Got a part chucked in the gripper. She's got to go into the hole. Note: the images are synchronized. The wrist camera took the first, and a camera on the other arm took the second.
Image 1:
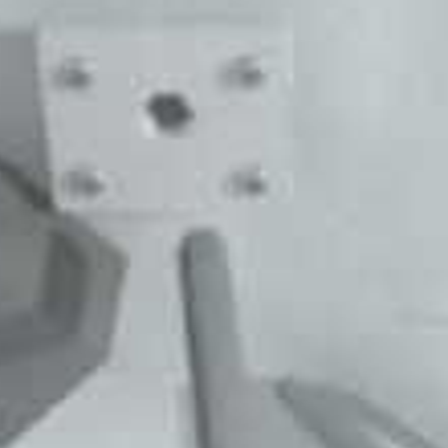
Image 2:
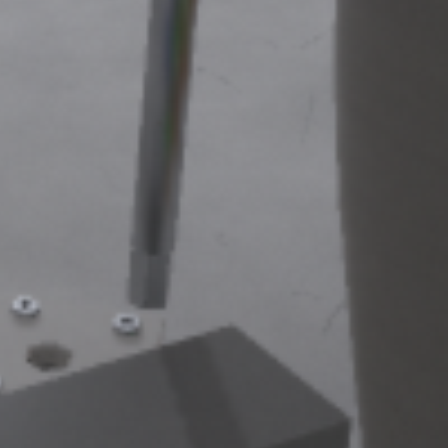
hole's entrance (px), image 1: [166, 117]
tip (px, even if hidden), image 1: [201, 244]
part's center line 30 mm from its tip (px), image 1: [218, 377]
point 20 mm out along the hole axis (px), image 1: [151, 190]
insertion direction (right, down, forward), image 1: [0.00, -0.53, 0.85]
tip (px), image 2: [147, 302]
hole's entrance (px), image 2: [49, 356]
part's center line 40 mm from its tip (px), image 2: [168, 67]
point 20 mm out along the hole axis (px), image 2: [52, 253]
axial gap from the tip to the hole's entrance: 10.4 mm
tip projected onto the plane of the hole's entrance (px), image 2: [144, 355]
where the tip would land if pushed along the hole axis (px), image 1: [207, 205]
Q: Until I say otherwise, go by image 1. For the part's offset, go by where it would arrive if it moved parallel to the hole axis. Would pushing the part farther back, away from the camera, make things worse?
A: Yes
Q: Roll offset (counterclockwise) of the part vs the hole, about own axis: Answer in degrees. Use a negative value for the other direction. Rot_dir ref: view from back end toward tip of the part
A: 0
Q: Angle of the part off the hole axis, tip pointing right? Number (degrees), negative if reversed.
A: -8
